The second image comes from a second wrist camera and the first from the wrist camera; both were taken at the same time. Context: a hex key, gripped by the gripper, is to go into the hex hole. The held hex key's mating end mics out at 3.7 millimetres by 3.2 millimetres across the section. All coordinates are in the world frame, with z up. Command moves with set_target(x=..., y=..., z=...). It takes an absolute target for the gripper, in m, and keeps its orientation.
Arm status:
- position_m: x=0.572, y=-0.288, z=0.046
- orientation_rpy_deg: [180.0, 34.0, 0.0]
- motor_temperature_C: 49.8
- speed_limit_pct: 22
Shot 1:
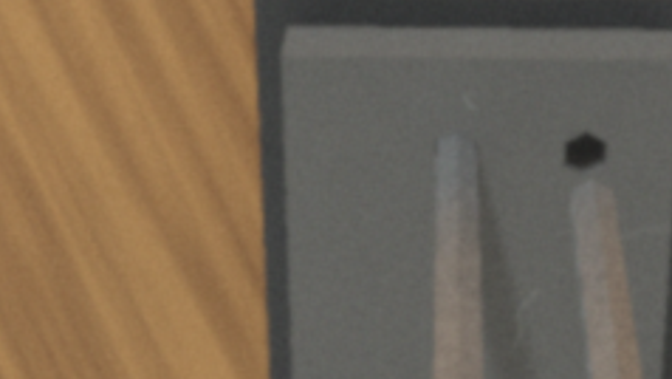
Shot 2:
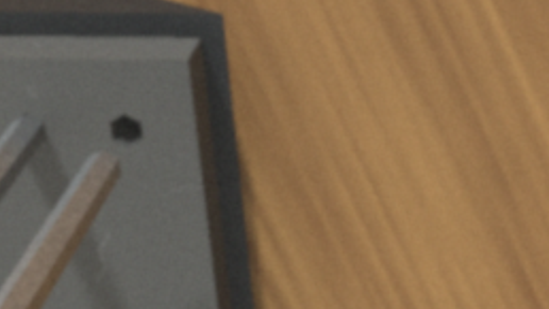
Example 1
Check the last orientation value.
[180.0, 34.0, 0.0]

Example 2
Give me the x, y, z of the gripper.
x=0.572, y=-0.288, z=0.046
